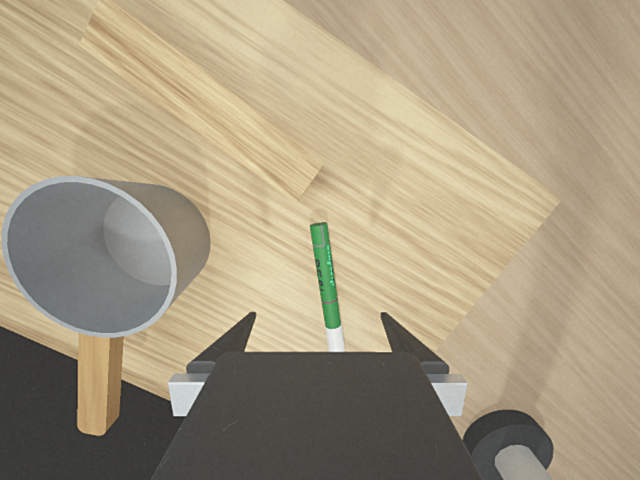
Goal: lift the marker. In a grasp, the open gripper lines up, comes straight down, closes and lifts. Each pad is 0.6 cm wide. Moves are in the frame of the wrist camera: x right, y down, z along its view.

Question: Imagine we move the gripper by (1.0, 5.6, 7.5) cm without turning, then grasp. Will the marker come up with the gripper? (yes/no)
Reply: yes

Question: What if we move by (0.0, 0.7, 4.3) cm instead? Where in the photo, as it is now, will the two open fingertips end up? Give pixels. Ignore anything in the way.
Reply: (268, 307) and (367, 308)

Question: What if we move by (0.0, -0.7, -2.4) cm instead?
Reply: (246, 314) and (389, 315)
